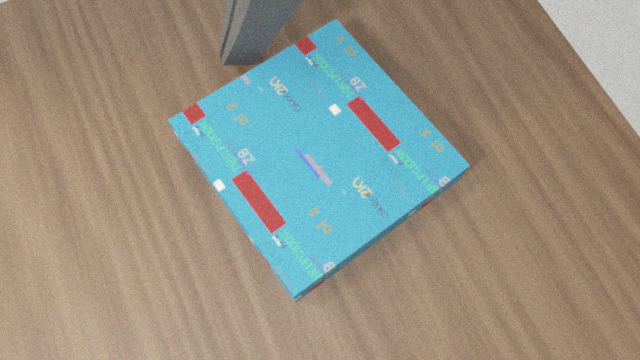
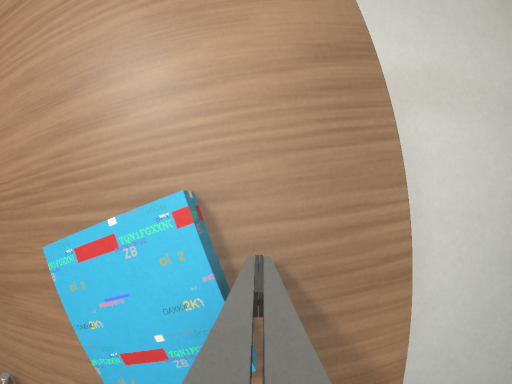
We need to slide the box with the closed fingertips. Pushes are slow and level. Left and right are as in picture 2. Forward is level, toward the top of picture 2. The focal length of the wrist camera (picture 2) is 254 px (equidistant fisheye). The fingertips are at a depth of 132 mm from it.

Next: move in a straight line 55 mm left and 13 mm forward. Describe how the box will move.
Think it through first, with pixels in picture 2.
The push goes from (259, 267) to (159, 242).
In picture 2, it goes mostly left.
The center of mass is at (139, 306). Projected to the push's height, it's at (143, 303).
The push's line passes above the center of mass.
Pushing left, above the center of mass, turns it counterclockwise.
Answer: It slides, and turns counterclockwise by about 25° (seen from above).

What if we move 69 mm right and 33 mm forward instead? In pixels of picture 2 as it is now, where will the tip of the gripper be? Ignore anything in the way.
(381, 205)
